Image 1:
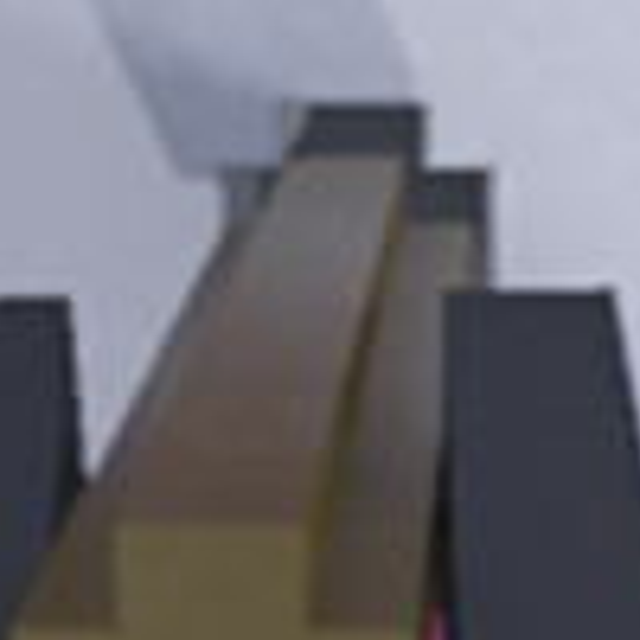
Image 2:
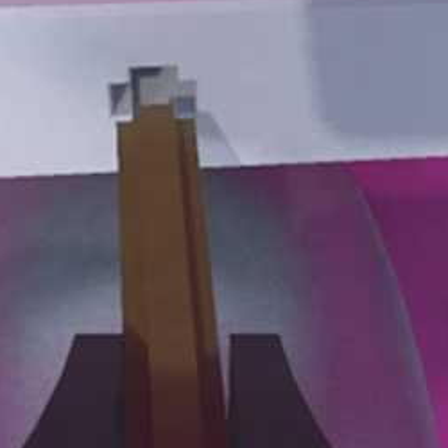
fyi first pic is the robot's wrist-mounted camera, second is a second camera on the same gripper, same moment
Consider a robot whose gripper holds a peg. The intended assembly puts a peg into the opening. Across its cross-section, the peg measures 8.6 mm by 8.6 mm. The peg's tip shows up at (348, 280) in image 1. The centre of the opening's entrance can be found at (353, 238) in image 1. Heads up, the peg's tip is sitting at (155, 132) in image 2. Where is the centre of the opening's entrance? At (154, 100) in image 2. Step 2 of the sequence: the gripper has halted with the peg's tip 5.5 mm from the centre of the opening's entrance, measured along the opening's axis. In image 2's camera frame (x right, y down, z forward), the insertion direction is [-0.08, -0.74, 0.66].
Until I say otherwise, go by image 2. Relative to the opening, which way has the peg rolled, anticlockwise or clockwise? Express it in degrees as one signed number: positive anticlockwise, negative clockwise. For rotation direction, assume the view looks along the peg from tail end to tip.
0
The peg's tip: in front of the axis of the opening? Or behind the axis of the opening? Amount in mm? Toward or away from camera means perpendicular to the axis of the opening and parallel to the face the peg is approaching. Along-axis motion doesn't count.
0 mm
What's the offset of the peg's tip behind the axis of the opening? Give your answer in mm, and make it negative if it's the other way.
0
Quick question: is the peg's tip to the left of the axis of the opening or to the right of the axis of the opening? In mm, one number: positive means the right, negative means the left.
0
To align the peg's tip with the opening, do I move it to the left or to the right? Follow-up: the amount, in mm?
0 mm
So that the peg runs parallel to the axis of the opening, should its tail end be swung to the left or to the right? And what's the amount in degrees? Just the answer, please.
0 degrees
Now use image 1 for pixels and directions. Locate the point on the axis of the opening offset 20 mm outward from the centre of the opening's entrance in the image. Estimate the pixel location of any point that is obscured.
(315, 357)
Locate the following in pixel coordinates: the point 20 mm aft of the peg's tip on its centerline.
(307, 412)
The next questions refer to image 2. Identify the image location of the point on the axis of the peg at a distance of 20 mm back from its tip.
(165, 280)
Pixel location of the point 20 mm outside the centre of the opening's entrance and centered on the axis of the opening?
(164, 238)
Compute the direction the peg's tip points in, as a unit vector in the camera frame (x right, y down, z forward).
[-0.08, -0.74, 0.66]
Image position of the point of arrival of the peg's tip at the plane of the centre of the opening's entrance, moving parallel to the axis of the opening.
(153, 97)
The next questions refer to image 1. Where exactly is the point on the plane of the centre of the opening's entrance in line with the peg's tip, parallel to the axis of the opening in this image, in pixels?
(357, 250)
